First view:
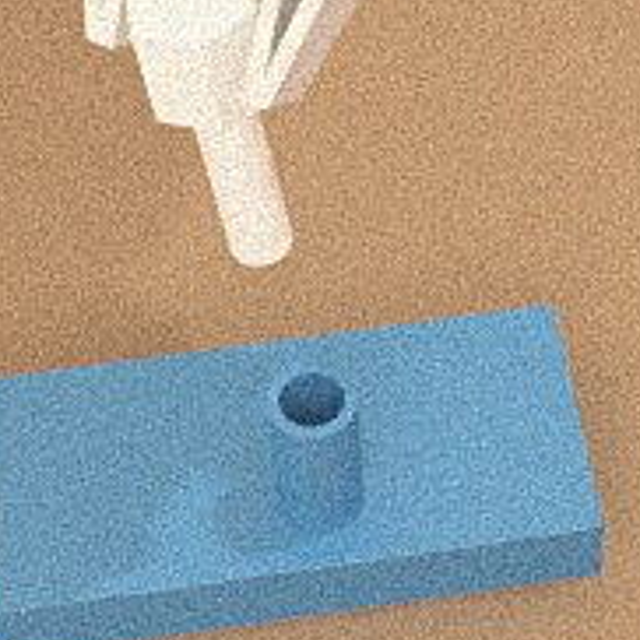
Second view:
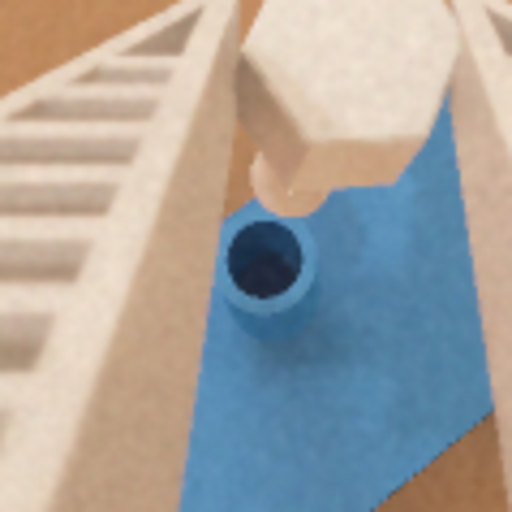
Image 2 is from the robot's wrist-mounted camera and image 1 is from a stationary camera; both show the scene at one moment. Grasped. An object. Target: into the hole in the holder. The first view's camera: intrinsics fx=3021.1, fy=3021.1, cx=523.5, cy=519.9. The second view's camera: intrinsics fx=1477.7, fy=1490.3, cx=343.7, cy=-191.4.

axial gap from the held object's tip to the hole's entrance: 41.4 mm
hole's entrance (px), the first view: (311, 399)
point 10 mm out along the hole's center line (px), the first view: (308, 364)
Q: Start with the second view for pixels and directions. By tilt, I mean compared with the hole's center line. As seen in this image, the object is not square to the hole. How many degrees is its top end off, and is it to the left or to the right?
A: 8 degrees, to the right
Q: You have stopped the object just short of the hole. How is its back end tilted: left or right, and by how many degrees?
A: Right, 8°
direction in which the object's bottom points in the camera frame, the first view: [0.12, 0.60, 0.79]
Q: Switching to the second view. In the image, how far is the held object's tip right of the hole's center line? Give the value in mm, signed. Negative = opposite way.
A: 5.2
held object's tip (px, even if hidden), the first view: (262, 244)
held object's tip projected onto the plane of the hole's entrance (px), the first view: (277, 398)
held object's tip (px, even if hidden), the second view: (291, 177)
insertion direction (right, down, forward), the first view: [-0.01, 0.56, 0.83]
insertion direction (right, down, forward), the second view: [0.00, 0.45, 0.89]
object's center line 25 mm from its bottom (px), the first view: (230, 133)
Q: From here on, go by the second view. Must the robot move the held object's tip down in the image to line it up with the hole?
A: yes
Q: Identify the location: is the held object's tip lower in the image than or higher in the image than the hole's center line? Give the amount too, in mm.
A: 2.4 mm higher
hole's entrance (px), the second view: (264, 259)
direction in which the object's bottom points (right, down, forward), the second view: [-0.15, 0.45, 0.88]
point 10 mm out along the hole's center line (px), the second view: (261, 246)
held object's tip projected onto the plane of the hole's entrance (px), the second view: (299, 242)
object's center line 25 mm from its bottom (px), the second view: (317, 124)
